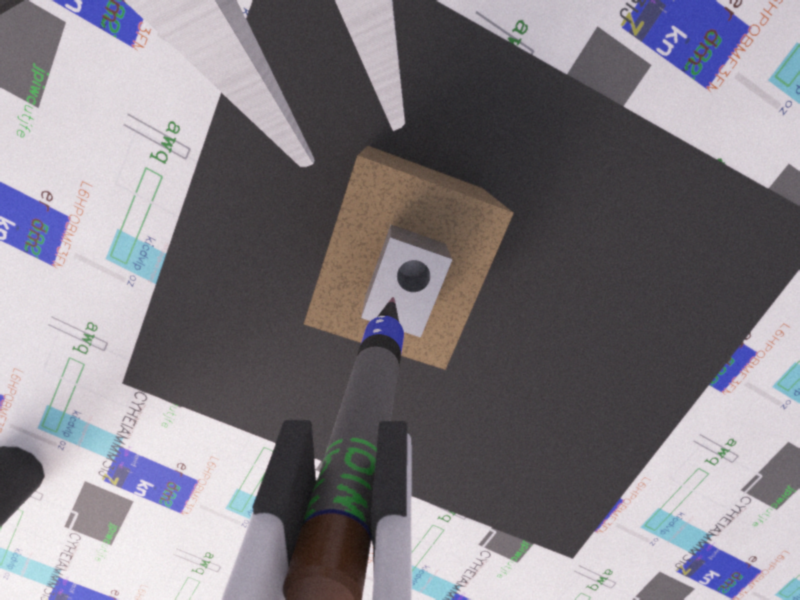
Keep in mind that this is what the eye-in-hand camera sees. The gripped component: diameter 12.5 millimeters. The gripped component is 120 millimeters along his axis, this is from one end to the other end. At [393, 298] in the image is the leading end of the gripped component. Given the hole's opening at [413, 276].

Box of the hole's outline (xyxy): [396, 260, 430, 292]
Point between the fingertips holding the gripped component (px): [347, 470]
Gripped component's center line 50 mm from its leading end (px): [376, 367]
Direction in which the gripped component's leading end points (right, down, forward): [0.08, -0.39, 0.92]
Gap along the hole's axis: 44 mm
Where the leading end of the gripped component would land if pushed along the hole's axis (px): [393, 266]
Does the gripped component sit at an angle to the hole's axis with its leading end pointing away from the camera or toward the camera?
Toward
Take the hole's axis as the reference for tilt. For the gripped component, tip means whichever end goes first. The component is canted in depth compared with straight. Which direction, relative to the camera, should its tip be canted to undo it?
Away from the camera
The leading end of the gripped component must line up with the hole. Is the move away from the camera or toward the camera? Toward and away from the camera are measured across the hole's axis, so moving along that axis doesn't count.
Away
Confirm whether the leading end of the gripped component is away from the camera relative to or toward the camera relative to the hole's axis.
Toward
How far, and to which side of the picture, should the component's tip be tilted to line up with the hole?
5° to the left
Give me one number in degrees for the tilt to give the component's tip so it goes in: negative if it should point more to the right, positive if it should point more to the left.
+5°
